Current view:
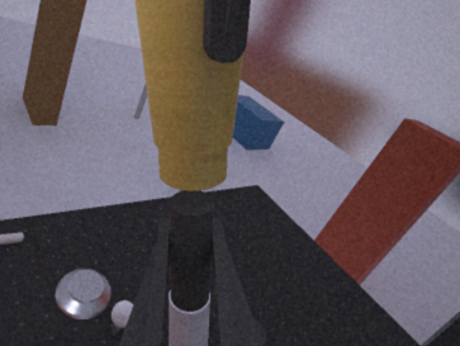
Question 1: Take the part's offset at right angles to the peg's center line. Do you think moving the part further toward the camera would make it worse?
No
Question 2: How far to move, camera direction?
7 mm toward the camera.
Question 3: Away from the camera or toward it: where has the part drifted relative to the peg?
Away from it
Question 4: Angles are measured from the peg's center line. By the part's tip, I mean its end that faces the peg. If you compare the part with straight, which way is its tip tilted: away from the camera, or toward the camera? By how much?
Toward the camera, 1.5 degrees
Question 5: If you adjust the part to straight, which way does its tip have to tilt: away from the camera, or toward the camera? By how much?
Away from the camera, 1.5 degrees
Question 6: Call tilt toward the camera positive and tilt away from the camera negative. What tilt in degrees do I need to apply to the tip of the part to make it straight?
-1.5°
